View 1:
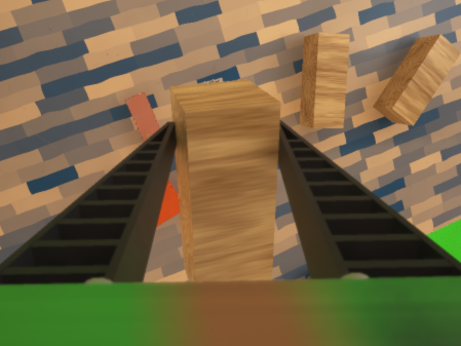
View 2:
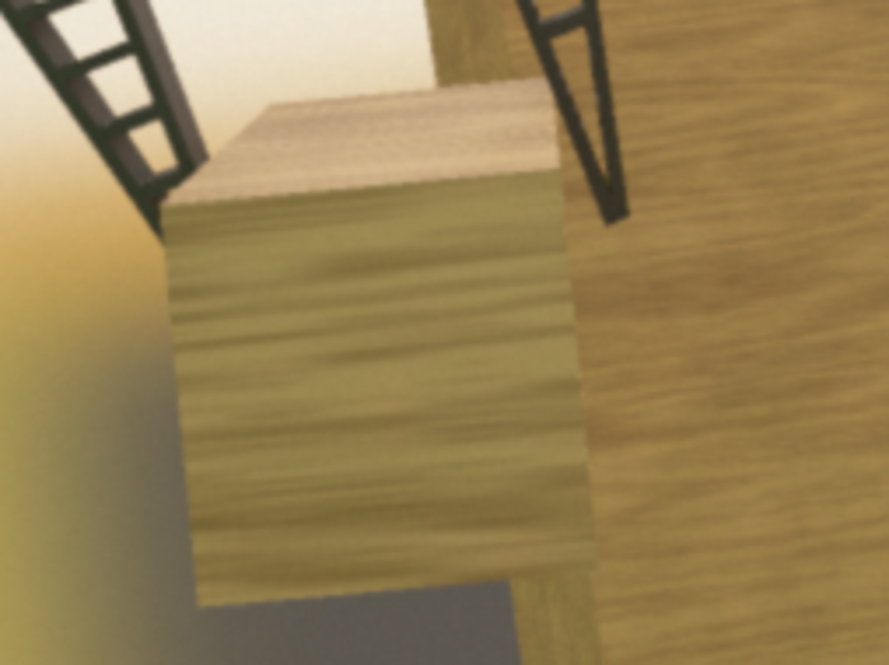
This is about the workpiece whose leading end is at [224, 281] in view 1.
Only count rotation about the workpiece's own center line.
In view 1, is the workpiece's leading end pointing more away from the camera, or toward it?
Away
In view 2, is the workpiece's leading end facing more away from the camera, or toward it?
Toward
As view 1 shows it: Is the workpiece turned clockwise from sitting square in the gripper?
No
